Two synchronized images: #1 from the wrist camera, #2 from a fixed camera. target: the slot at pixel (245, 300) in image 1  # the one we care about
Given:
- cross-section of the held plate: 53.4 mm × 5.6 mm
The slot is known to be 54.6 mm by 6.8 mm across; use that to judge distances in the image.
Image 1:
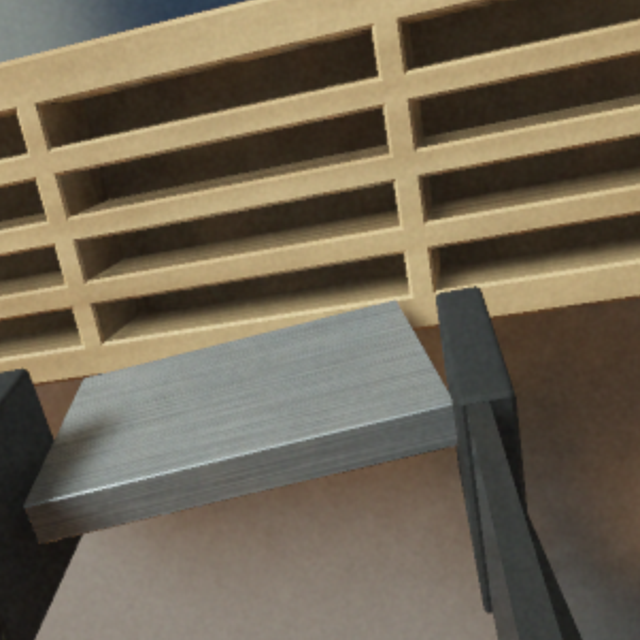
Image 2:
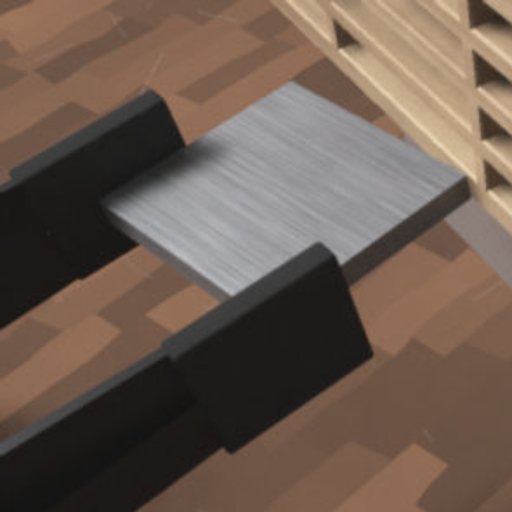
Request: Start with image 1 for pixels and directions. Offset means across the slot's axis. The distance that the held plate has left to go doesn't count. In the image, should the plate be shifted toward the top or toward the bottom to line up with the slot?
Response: Toward the top
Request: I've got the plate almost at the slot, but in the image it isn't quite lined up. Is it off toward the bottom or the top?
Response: bottom
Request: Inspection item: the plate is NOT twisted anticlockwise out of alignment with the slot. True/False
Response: False
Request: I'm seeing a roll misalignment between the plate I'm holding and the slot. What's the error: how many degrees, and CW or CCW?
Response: 2° CCW
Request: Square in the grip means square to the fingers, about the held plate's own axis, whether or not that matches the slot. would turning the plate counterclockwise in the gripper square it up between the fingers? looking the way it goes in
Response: no
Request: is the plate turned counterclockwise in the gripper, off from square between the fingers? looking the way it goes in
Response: yes
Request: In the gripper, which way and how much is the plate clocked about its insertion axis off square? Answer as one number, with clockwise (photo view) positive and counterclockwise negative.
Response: -2°
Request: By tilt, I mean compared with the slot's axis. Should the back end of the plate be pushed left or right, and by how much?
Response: Left, 13°
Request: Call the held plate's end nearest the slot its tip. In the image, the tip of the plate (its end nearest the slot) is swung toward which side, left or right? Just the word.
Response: left
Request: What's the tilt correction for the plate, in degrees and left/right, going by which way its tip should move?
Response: 13° right
